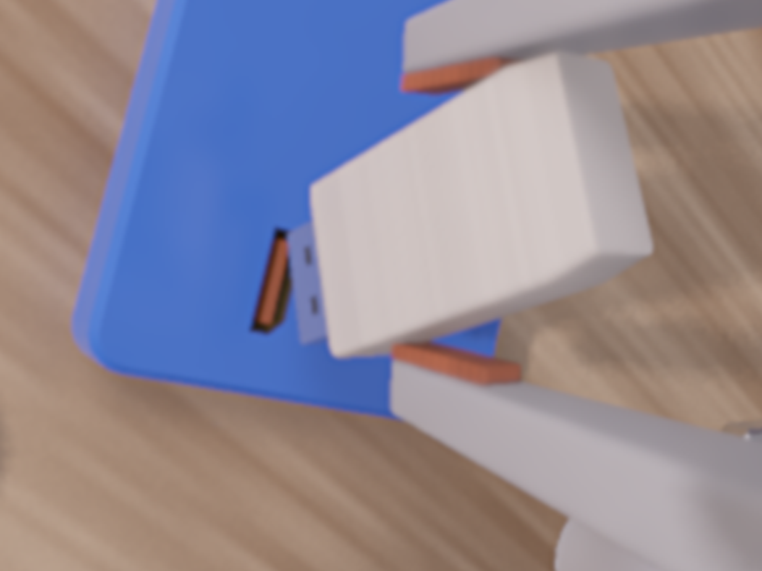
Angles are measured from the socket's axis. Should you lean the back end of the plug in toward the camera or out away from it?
toward
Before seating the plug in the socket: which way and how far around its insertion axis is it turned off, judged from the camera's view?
counterclockwise 13°
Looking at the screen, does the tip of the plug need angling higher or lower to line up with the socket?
Higher
